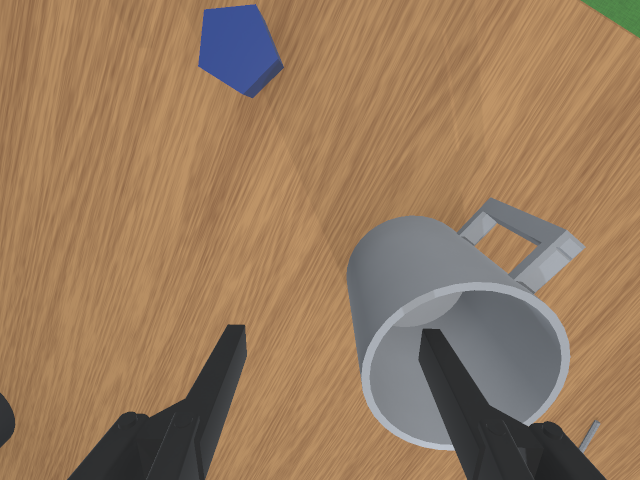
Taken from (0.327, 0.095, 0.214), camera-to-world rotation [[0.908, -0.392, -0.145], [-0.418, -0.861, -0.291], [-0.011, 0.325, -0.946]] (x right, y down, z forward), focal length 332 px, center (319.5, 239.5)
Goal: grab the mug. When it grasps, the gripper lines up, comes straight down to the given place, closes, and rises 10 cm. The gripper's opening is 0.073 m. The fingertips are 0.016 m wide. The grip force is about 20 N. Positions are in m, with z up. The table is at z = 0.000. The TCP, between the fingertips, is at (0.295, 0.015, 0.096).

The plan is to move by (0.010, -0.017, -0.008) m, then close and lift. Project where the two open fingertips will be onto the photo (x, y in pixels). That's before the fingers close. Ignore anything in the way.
(288, 351) and (449, 355)

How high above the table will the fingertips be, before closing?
0.088 m

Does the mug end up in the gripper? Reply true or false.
true

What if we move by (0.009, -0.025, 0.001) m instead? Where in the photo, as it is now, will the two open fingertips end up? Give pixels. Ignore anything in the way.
(292, 378) and (460, 382)

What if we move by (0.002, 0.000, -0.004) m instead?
(253, 334) and (423, 338)

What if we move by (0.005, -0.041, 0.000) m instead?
(300, 407) and (461, 411)

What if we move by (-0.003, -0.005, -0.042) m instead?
(262, 302) and (396, 305)
